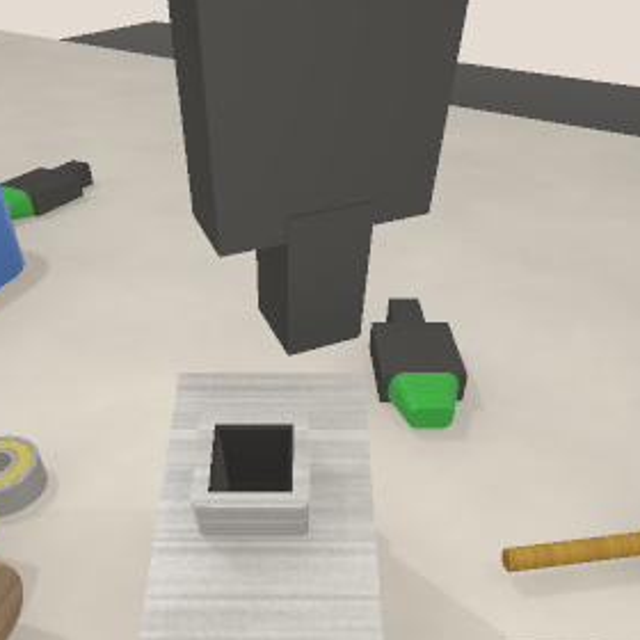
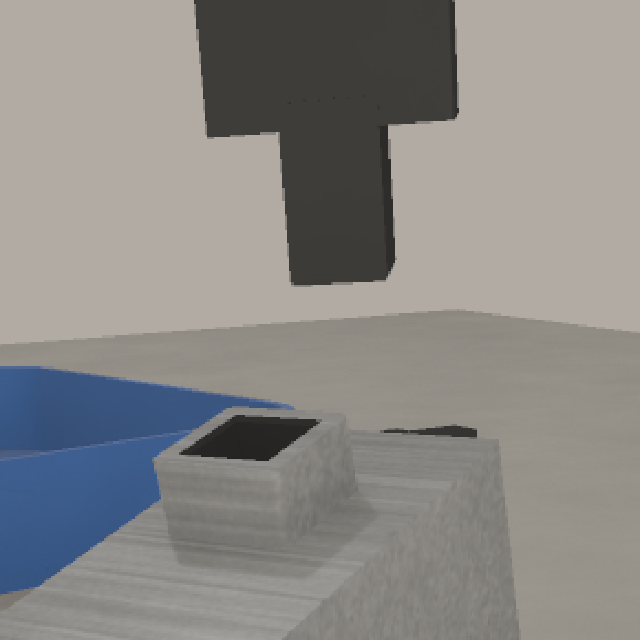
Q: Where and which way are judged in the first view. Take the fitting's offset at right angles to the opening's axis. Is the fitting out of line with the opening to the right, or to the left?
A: right
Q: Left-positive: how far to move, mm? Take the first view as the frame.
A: 8.6 mm
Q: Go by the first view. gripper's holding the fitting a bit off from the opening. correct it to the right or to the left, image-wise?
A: to the left
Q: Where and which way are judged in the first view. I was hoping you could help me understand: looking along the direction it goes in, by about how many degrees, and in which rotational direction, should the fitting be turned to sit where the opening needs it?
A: 23° clockwise
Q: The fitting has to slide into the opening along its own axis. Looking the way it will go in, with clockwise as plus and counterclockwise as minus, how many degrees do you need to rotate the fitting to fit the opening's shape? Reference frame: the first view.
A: +23°
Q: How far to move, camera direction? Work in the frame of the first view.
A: 11.2 mm toward the camera.
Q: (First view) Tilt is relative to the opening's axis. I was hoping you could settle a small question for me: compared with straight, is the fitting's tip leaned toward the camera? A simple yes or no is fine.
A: Yes
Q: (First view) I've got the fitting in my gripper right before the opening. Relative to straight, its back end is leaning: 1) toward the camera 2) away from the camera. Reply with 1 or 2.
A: 2
